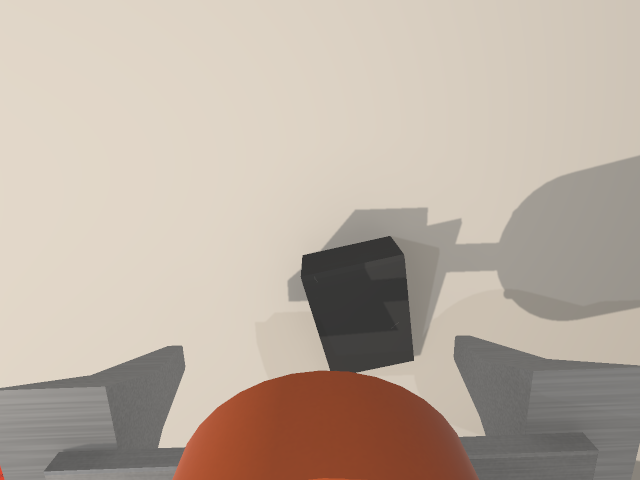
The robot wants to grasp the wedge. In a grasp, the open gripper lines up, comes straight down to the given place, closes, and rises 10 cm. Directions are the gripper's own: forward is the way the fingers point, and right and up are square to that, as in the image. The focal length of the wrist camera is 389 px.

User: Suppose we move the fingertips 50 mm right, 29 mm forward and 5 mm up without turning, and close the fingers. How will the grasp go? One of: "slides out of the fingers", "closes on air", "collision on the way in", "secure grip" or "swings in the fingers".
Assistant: collision on the way in
